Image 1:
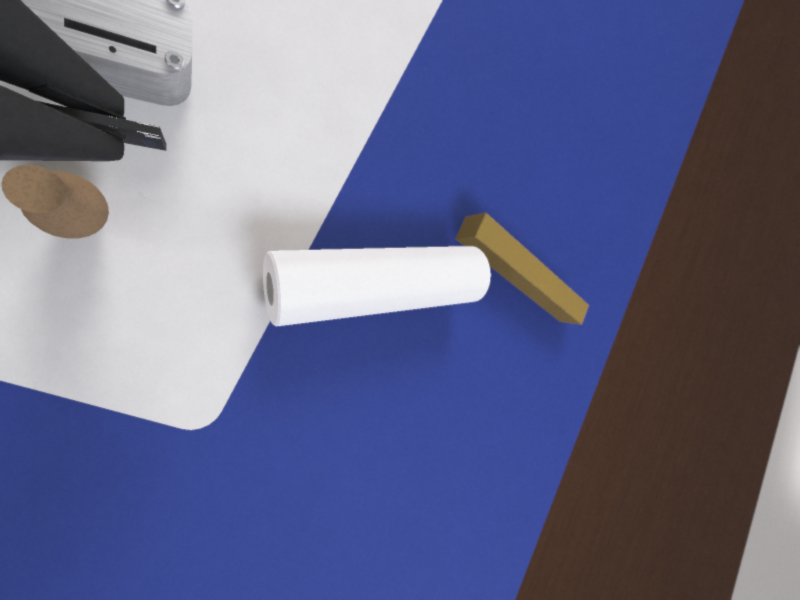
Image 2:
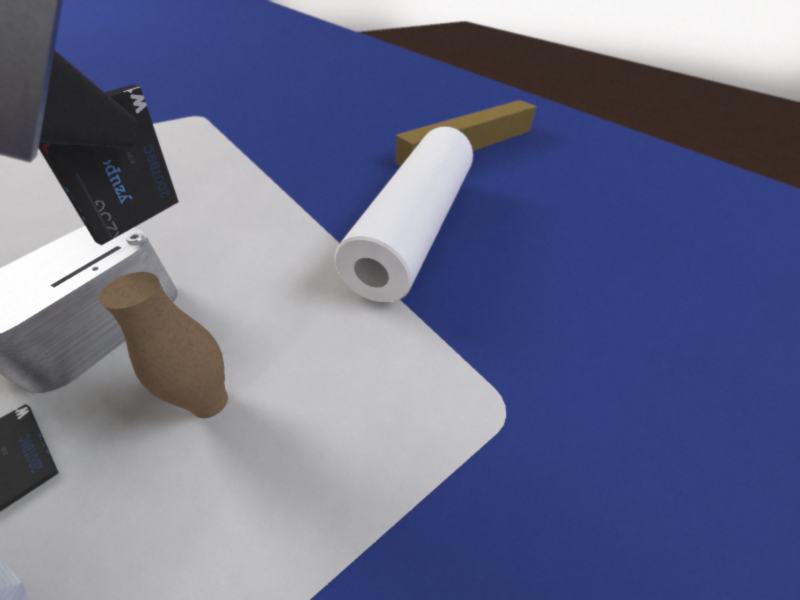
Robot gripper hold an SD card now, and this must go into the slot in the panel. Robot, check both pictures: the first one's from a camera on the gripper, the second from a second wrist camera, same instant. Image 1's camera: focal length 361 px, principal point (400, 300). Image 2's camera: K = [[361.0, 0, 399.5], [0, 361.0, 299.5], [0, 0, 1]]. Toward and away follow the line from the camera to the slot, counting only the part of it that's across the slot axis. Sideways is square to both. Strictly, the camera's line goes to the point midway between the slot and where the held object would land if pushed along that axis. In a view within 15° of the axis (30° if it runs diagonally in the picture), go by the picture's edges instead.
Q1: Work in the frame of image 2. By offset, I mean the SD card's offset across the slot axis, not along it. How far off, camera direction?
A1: 36.9 mm too close to the camera.
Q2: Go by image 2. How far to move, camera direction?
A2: 36.9 mm away from the camera.
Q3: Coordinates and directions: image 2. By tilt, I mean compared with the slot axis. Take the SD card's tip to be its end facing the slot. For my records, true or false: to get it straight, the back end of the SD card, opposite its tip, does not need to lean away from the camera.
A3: False
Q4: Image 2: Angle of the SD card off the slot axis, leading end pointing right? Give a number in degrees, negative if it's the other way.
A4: -4
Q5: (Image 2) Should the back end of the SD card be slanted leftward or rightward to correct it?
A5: It should be slanted leftward.
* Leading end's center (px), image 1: (115, 137)
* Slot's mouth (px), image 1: (112, 36)
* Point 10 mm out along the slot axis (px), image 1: (106, 19)
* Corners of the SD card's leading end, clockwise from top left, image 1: (58, 122), (166, 143), (166, 151), (59, 131)
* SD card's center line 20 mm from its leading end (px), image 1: (102, 126)
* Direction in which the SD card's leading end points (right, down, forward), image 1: [-0.49, -0.24, 0.84]
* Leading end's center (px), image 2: (140, 221)
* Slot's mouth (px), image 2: (87, 265)
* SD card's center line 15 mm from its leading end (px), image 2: (118, 172)
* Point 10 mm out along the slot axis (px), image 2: (70, 242)
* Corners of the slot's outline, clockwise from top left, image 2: (49, 285), (117, 245), (122, 247), (54, 288)
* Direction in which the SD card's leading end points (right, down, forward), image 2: [-0.18, 0.63, 0.75]
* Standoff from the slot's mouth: 28.6 mm
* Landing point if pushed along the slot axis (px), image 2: (182, 294)
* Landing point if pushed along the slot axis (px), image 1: (129, 163)
